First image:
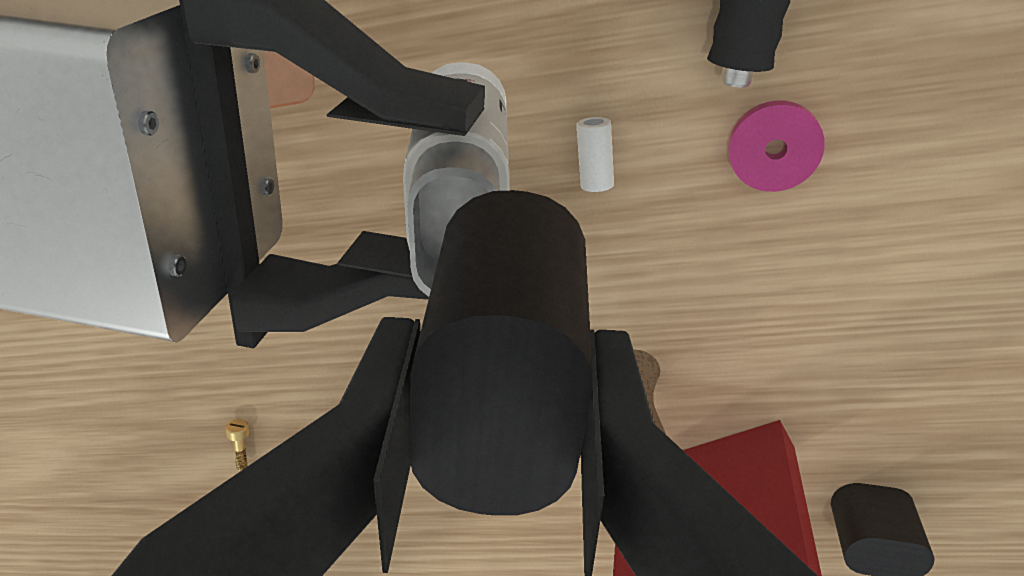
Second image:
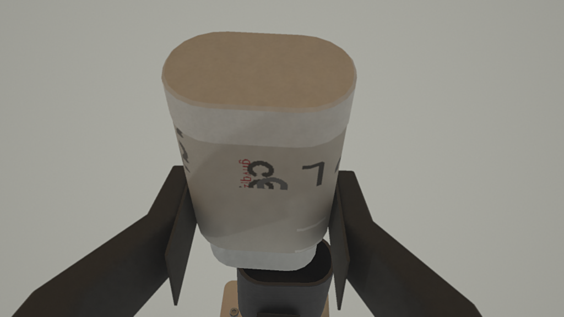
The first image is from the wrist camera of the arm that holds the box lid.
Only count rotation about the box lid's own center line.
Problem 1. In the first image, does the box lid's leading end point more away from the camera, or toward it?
away

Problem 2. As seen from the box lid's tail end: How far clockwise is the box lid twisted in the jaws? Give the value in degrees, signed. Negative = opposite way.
3

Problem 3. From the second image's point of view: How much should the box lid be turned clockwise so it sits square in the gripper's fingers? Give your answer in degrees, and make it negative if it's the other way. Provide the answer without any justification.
3
